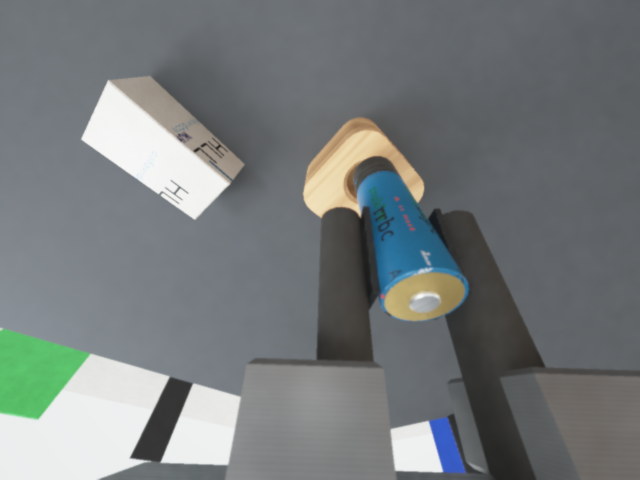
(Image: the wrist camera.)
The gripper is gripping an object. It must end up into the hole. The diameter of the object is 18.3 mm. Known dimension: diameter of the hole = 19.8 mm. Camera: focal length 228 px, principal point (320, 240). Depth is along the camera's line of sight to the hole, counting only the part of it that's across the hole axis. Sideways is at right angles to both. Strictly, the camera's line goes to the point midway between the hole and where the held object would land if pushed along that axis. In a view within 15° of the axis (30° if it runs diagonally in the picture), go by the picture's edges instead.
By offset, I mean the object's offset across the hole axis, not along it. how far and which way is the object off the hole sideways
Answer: 3.2 mm right

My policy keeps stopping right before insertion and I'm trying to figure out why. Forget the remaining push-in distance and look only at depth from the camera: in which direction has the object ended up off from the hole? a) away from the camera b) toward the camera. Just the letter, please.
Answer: b
